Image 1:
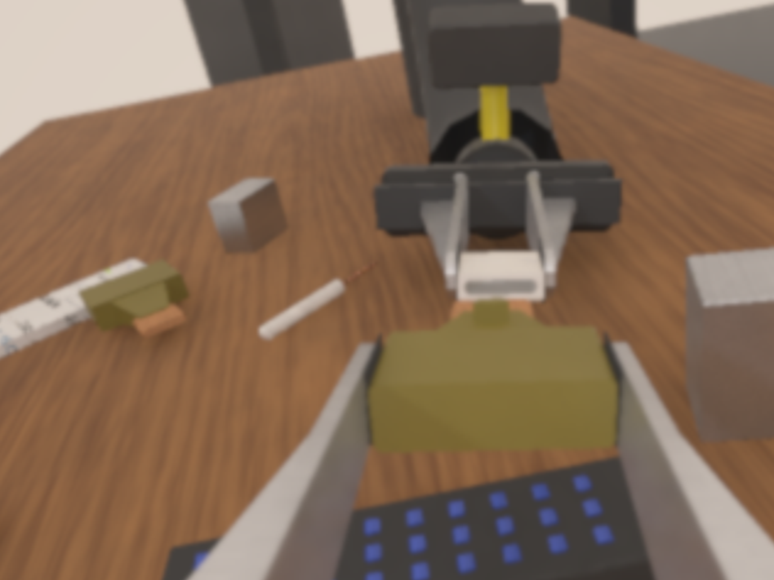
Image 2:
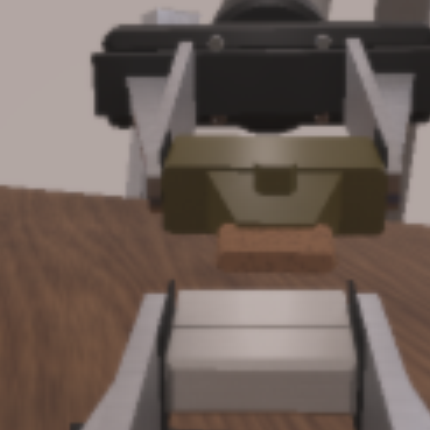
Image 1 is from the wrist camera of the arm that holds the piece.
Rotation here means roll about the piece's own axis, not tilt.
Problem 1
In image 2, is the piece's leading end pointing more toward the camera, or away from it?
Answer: toward
